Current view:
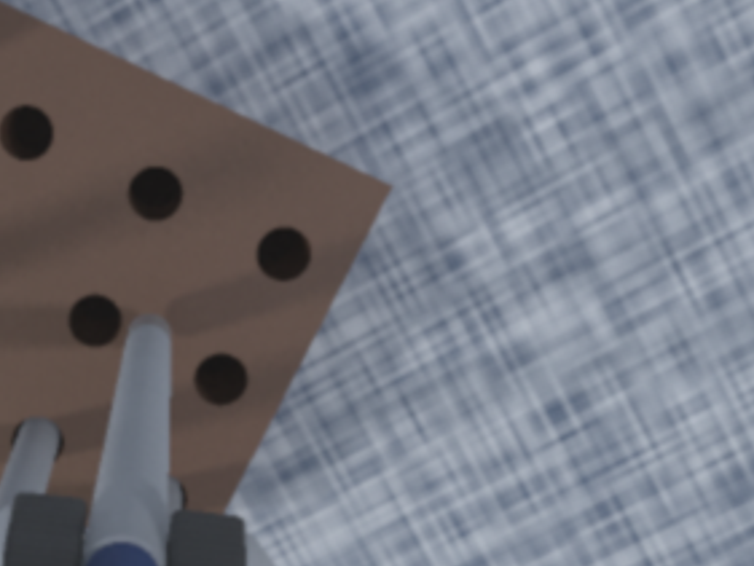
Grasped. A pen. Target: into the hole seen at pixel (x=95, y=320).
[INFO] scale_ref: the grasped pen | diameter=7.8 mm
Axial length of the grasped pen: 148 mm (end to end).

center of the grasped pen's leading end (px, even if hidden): (149, 333)
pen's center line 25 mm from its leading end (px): (146, 357)
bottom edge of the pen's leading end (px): (149, 349)
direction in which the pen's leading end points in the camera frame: [0.09, -0.20, 0.98]
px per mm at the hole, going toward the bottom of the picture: 5.3

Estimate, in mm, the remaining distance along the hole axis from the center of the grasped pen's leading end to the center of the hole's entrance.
Hard to tell from nearly end-on: probably 0 to 13 mm. A look from the side would settle it.
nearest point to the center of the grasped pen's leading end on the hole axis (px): (93, 327)
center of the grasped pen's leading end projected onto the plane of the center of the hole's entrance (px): (149, 327)
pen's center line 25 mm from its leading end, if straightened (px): (148, 360)

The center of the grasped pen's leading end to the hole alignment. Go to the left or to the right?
left

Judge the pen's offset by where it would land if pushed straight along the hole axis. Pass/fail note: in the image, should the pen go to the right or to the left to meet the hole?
To the left

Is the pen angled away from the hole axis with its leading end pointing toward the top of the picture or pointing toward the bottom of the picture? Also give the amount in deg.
1° down

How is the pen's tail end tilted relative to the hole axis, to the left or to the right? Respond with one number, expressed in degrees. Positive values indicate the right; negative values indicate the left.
-1

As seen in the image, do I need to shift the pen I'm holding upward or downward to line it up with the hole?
upward
